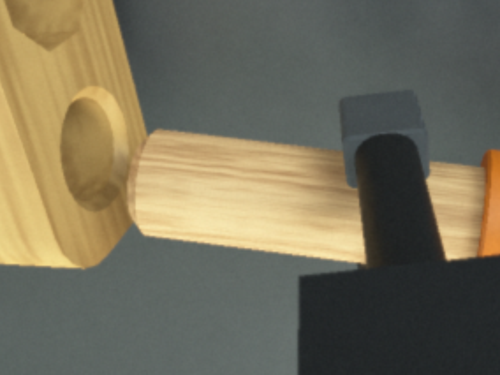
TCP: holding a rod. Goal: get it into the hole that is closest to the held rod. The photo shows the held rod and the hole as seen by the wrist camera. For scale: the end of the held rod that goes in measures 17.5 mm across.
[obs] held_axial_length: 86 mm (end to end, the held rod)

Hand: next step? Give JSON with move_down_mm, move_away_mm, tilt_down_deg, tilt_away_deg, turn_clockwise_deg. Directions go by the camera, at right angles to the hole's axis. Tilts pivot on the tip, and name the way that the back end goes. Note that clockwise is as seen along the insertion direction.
{"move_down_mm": -5.2, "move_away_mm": 2.6, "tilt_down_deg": -6, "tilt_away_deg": -10, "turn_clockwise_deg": 0}
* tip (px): [142, 180]
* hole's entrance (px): [96, 149]
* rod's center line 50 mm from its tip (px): [445, 218]
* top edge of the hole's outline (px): [97, 97]
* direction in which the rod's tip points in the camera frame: [-0.99, -0.12, 0.08]
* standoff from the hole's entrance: 10 mm
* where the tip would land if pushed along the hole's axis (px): [88, 179]
